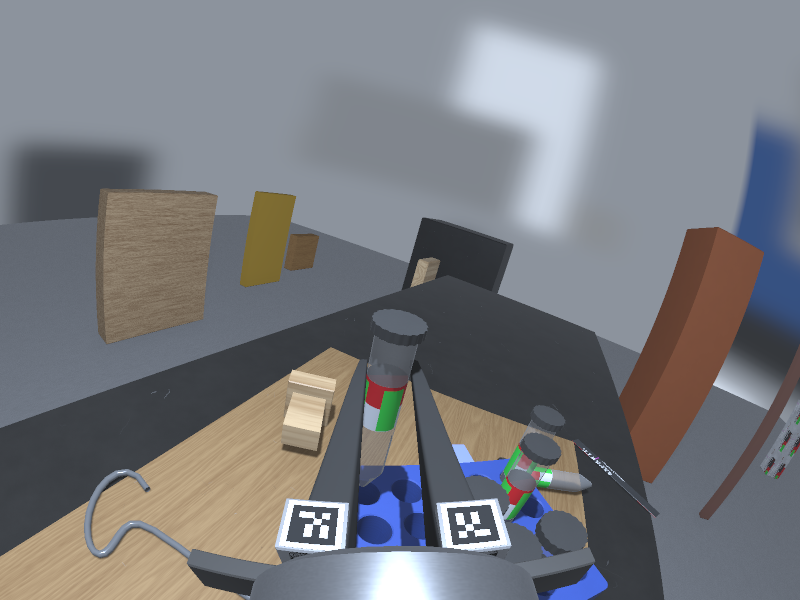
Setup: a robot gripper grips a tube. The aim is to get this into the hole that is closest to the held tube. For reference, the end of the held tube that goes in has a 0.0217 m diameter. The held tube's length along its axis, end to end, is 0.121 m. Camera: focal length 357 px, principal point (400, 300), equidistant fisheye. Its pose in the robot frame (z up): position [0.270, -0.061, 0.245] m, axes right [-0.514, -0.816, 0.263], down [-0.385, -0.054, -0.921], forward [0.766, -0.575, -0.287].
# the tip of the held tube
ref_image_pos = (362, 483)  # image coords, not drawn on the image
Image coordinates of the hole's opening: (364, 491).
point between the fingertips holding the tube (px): (388, 363)
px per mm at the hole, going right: 1.5
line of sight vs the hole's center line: 42°
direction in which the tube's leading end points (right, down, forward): [-0.20, 0.91, 0.36]
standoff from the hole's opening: 5.9 mm
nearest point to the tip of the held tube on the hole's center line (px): (365, 486)
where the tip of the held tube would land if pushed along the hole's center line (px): (360, 489)

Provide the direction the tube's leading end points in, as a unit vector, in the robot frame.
[0.03, -0.09, -1.00]

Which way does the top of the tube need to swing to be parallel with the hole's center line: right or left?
right

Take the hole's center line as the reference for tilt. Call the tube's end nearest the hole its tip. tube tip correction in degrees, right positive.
-3

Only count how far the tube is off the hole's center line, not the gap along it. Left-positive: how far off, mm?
2.6 mm

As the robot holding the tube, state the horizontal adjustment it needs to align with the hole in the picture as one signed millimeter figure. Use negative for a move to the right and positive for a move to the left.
-2.6 mm

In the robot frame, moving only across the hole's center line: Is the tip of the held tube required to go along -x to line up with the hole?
yes

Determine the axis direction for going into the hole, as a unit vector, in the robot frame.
[0.00, 0.00, -1.00]

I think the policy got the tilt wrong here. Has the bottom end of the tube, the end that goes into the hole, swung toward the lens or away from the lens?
away

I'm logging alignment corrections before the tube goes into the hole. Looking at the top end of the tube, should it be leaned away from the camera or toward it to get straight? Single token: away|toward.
away

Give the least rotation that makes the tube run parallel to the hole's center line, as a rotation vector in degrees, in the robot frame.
[5, 2, 0]

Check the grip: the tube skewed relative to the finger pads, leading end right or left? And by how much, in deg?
left, 10°
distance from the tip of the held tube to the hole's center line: 2.9 mm
